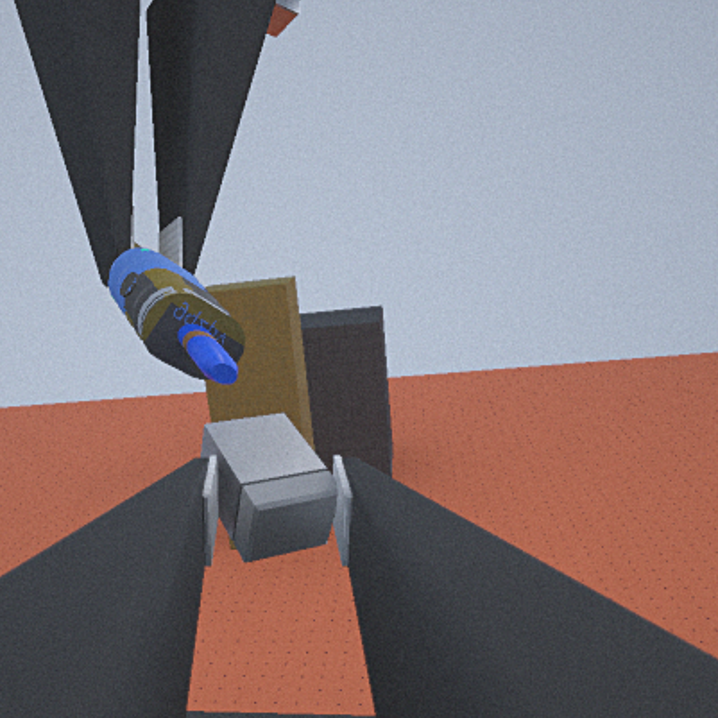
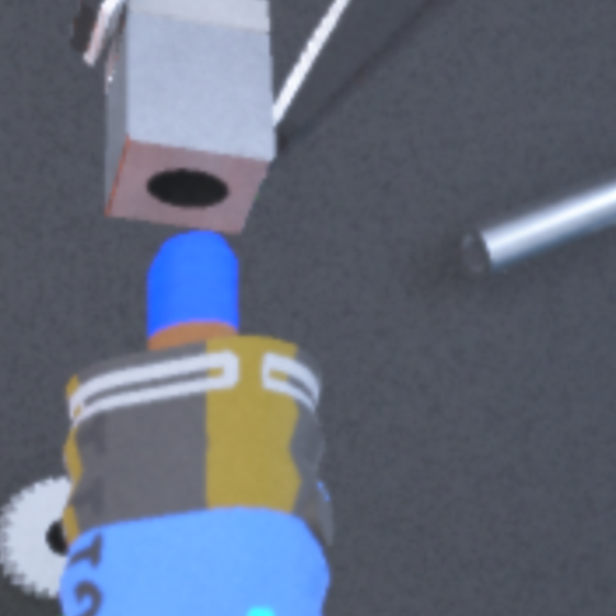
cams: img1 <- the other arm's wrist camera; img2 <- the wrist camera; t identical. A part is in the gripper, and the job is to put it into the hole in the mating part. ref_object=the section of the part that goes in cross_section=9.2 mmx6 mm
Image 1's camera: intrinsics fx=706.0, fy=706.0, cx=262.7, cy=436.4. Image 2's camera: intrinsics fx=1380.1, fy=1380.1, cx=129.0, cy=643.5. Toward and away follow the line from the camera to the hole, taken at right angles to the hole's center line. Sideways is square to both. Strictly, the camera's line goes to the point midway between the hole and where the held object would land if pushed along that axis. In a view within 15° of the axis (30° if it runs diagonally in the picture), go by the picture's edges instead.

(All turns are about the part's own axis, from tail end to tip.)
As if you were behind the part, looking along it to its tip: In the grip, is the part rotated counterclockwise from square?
Yes
